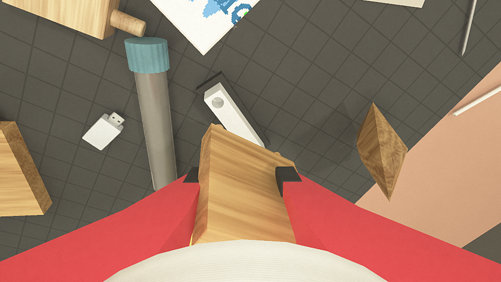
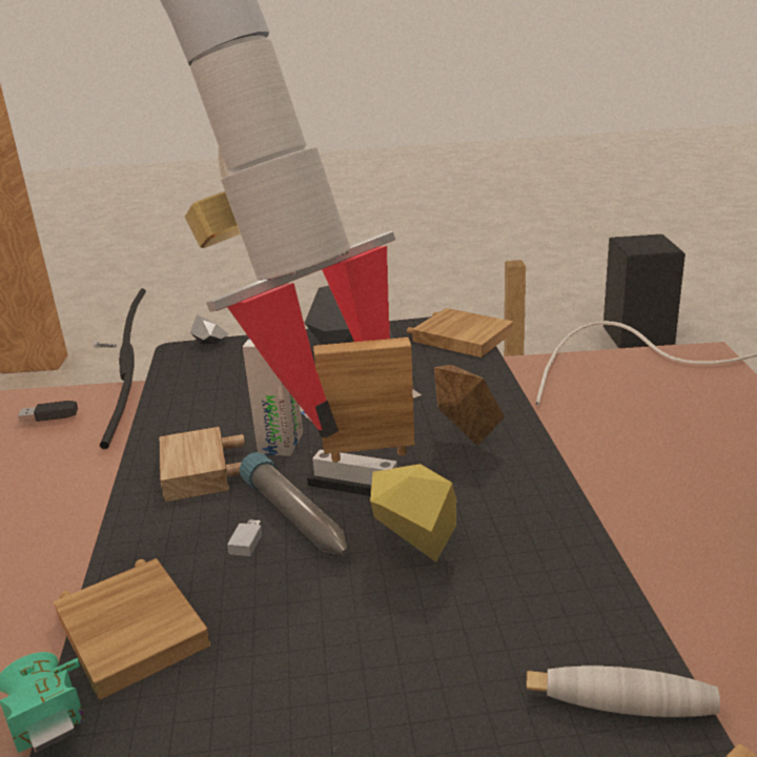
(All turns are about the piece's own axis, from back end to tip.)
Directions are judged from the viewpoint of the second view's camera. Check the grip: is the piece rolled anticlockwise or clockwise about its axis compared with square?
clockwise
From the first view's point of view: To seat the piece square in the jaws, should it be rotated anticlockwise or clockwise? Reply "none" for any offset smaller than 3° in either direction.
anticlockwise
